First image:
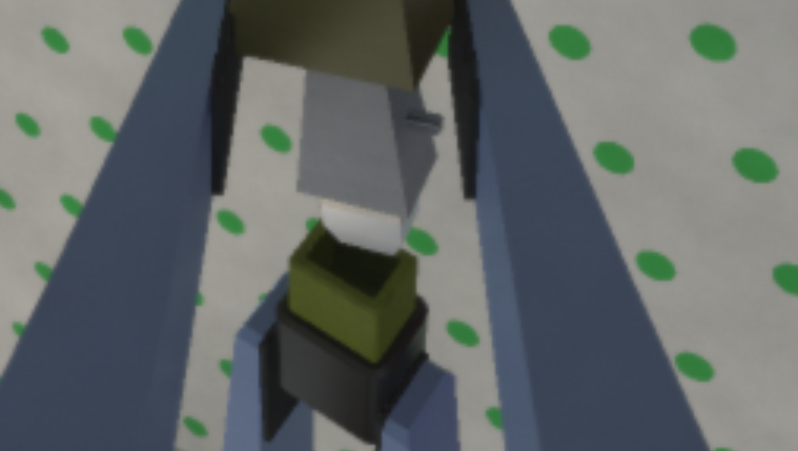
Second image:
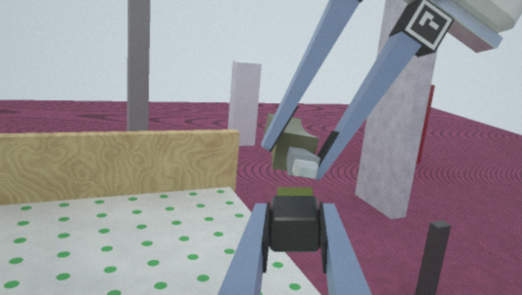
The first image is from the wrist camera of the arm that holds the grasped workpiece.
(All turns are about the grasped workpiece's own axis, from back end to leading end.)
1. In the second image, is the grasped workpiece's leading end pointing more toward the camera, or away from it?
Toward
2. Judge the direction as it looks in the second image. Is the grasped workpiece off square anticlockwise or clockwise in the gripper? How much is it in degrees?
Anticlockwise, 21°
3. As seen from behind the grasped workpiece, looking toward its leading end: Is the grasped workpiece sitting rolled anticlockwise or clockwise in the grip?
Clockwise
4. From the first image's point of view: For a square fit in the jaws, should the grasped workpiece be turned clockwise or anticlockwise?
Anticlockwise
